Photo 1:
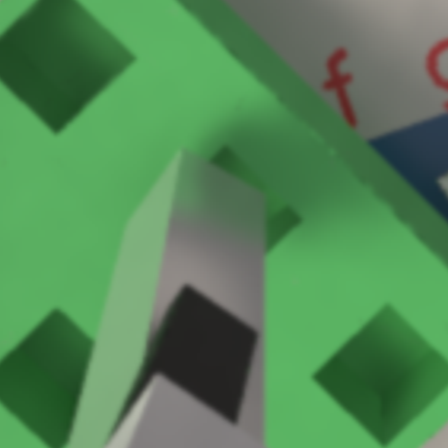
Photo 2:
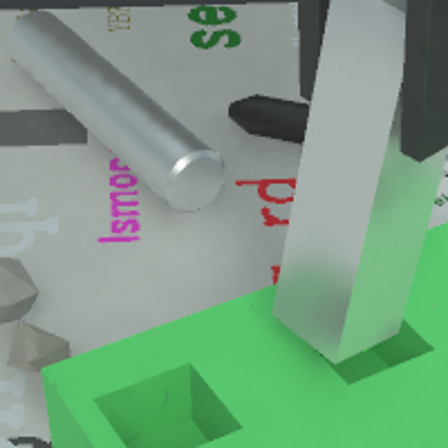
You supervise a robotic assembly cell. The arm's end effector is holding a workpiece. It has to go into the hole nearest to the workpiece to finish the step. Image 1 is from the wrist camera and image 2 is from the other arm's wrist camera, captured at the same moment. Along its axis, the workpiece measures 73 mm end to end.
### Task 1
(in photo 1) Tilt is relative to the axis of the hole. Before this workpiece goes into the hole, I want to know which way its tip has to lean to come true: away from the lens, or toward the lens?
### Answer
Away from the lens

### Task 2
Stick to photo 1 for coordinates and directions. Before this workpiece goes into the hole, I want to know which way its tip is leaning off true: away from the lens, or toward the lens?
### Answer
Toward the lens

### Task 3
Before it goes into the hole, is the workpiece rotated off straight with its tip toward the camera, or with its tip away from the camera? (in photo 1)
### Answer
It's rotated with its tip toward the camera.

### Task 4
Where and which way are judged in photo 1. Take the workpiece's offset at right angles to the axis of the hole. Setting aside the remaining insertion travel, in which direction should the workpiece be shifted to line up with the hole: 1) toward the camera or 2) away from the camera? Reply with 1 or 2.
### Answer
2

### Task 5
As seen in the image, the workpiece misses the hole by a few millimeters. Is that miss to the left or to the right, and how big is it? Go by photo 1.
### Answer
To the left, 6 mm

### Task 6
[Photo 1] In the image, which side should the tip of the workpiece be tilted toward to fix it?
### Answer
Right

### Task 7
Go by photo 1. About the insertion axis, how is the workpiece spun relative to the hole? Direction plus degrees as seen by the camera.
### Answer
CCW 11°

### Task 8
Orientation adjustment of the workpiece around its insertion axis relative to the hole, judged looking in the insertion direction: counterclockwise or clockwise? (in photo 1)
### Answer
clockwise

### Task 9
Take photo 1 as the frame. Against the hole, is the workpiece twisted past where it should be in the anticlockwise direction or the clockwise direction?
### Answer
anticlockwise
